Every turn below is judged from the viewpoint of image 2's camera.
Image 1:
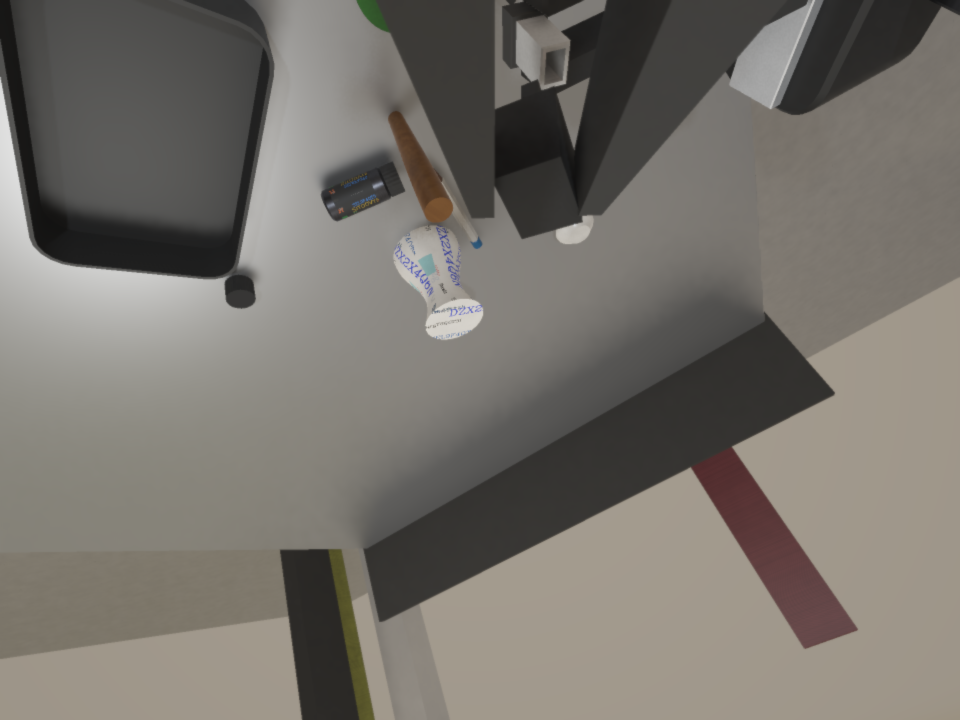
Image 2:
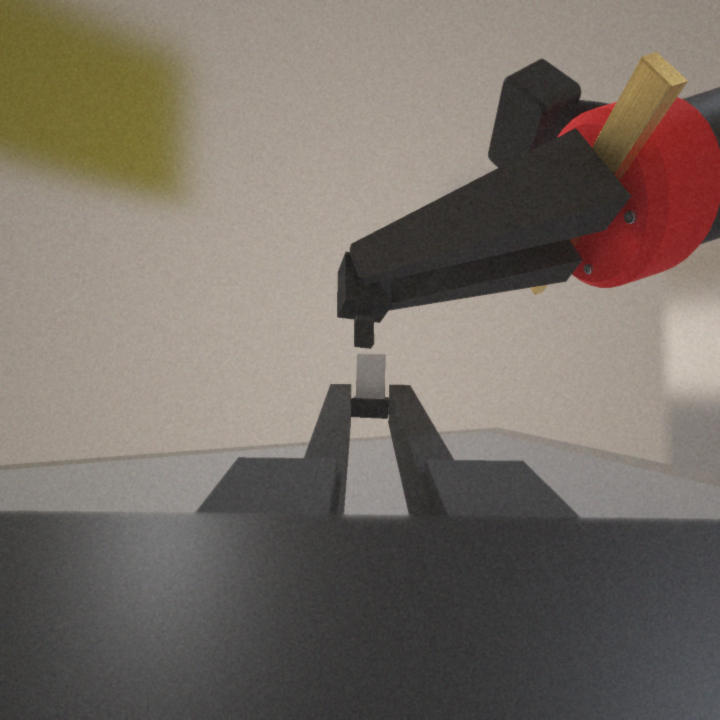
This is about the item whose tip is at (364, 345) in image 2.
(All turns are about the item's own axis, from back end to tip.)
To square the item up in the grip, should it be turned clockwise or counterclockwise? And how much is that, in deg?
counterclockwise, 22°
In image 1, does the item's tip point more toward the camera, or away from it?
away
